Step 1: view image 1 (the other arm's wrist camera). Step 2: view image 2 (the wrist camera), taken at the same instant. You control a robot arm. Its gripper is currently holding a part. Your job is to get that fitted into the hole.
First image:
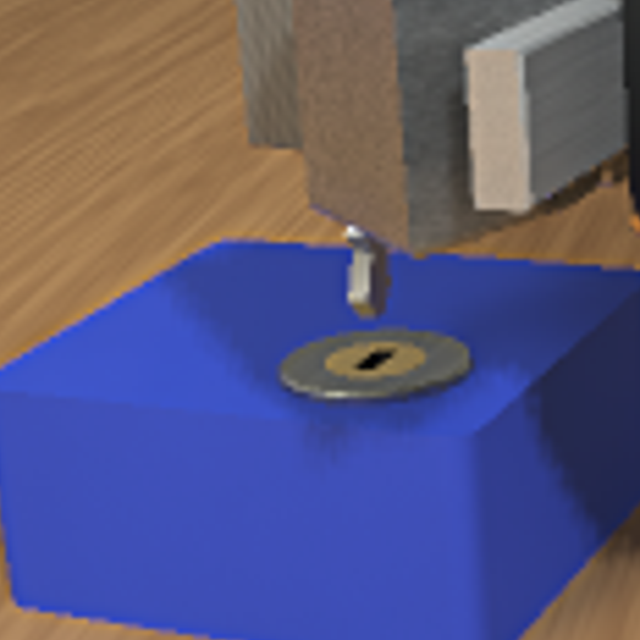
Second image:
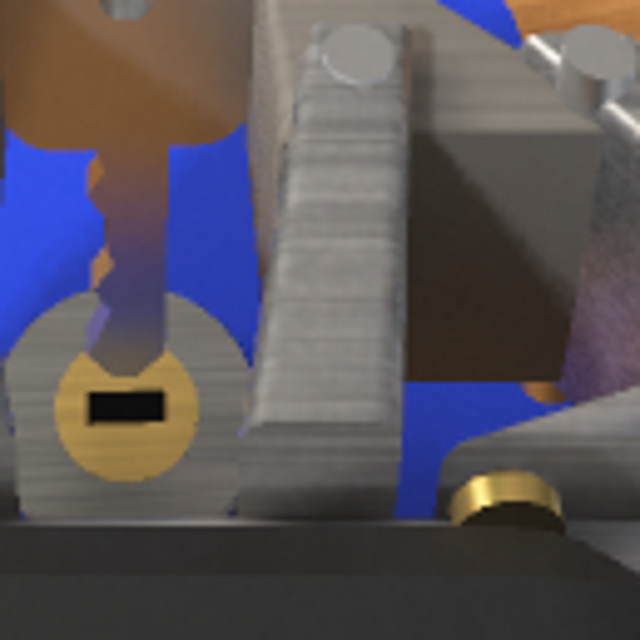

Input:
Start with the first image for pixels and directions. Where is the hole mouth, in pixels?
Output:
(375, 360)

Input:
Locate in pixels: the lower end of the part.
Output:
(371, 315)

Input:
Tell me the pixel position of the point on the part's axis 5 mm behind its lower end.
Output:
(368, 276)

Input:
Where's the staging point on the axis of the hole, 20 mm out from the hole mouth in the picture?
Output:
(364, 203)

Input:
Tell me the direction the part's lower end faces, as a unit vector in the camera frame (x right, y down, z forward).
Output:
[0.05, 0.91, 0.42]

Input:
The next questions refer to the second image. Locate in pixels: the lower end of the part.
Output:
(125, 362)

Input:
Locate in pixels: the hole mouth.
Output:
(126, 407)

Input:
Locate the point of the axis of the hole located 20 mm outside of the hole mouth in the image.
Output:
(126, 249)

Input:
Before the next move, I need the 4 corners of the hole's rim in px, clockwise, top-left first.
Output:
(86, 393), (164, 389), (167, 422), (87, 426)

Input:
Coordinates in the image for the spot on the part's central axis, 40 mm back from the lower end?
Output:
(126, 11)

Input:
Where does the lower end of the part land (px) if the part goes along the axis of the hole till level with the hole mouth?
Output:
(125, 407)

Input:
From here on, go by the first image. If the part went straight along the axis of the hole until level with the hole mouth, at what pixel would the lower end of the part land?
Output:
(374, 360)
